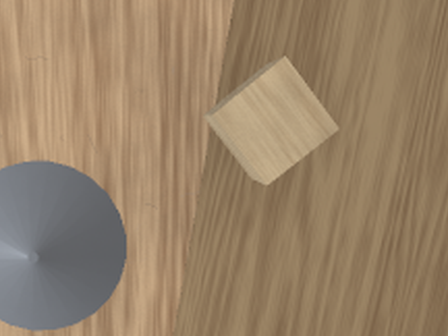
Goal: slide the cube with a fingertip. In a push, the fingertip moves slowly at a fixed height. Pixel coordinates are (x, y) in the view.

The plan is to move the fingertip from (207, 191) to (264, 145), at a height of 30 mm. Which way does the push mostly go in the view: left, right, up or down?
right

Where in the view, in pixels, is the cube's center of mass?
(267, 121)

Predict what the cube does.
It slides, and turns counterclockwise by about 20° (seen from above).
